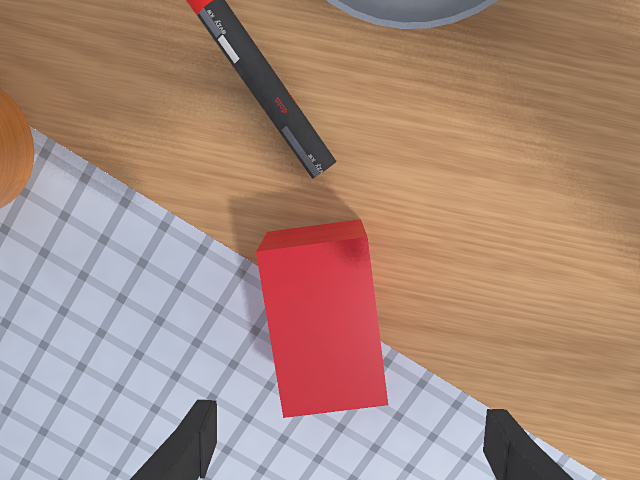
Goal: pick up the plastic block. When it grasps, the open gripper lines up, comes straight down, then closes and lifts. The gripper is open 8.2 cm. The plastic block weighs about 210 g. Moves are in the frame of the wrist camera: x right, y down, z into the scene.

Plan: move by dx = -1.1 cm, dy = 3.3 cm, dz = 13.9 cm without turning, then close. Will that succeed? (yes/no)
no

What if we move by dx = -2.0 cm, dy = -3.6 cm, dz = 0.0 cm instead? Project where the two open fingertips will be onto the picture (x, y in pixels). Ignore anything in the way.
(151, 305) and (419, 313)

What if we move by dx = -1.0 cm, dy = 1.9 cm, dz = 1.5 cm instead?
(196, 464) and (441, 472)
